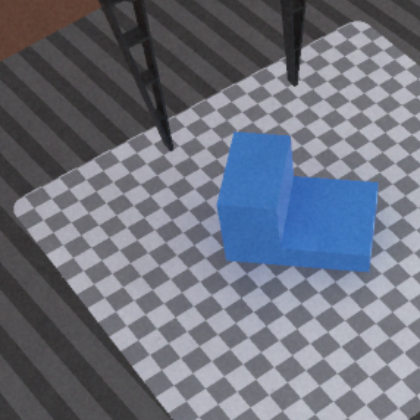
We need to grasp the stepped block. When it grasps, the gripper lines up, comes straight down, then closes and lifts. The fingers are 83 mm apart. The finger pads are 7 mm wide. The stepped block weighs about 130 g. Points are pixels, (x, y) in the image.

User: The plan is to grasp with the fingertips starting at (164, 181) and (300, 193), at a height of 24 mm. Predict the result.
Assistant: It's held firmly, and lifts cleanly.
